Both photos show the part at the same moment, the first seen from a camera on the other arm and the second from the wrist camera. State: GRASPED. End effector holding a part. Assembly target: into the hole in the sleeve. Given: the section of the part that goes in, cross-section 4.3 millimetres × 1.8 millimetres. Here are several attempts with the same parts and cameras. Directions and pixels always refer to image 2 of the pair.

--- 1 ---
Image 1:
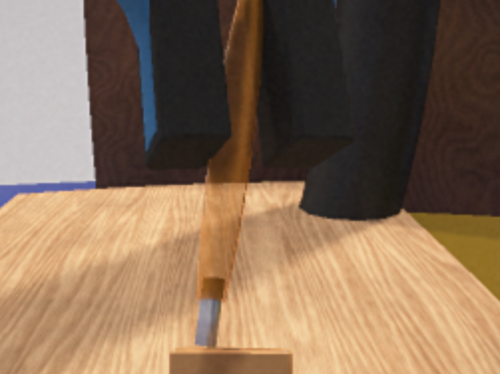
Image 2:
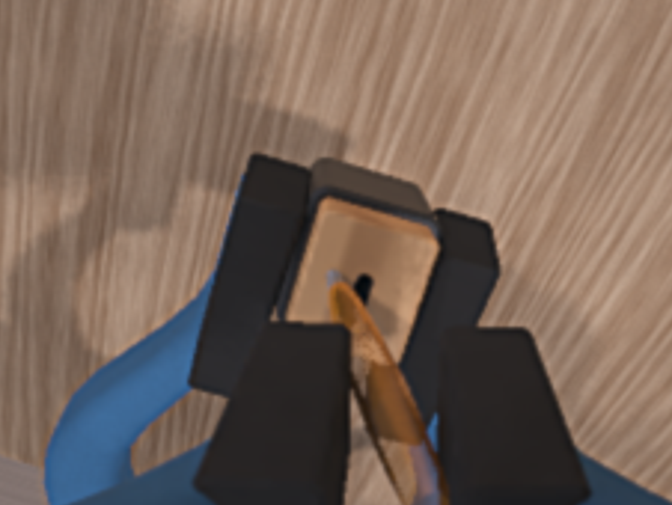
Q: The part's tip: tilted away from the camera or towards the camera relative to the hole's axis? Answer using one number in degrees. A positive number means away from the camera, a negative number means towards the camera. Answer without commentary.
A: -2.7
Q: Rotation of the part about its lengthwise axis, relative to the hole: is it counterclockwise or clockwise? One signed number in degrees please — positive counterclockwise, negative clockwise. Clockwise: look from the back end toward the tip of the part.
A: 31.2
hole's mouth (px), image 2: (361, 291)
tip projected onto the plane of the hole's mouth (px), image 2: (334, 283)
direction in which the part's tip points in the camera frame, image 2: [-0.20, -0.27, 0.94]

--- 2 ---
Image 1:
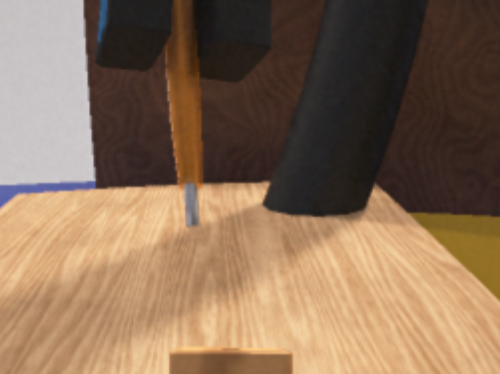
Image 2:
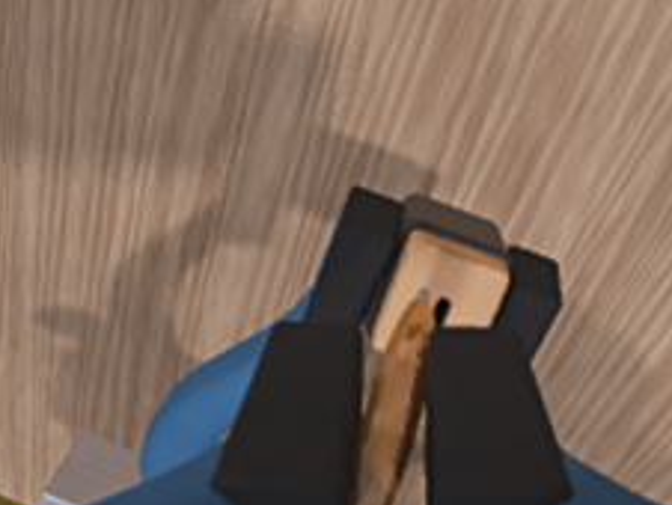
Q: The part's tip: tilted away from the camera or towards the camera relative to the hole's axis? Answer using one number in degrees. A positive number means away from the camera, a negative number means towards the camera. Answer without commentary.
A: 2.4
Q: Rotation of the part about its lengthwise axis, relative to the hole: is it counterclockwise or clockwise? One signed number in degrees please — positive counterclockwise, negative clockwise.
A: -3.2
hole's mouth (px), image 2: (440, 312)
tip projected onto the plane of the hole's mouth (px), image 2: (417, 266)
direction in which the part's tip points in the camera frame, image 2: [0.09, -0.18, 0.98]

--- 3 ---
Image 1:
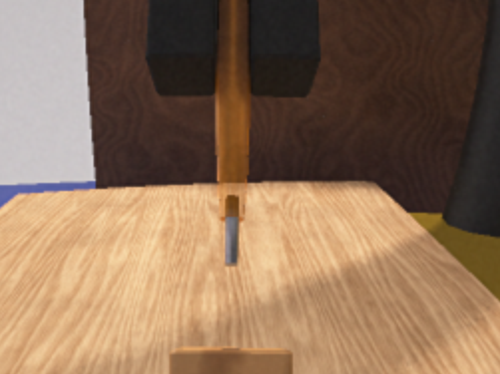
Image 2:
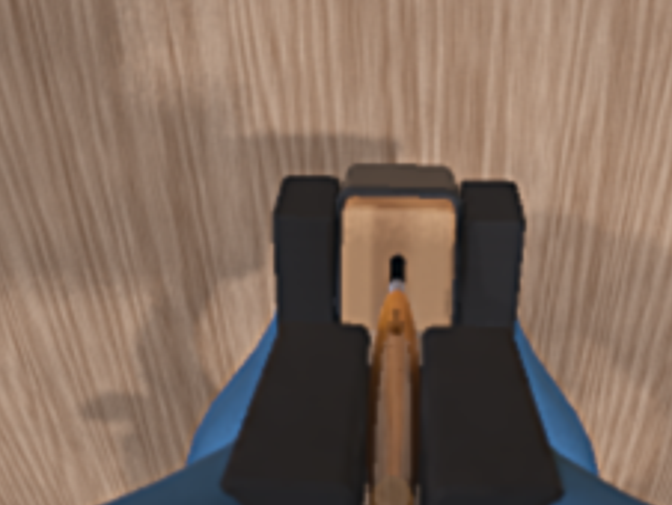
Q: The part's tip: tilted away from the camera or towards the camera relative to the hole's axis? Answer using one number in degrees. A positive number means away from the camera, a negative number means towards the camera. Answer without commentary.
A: 0.0
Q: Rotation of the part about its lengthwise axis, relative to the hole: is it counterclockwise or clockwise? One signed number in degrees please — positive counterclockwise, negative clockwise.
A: 0.0
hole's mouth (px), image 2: (397, 271)
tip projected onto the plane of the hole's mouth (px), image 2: (397, 271)
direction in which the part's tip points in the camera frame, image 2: [0.01, -0.21, 0.98]
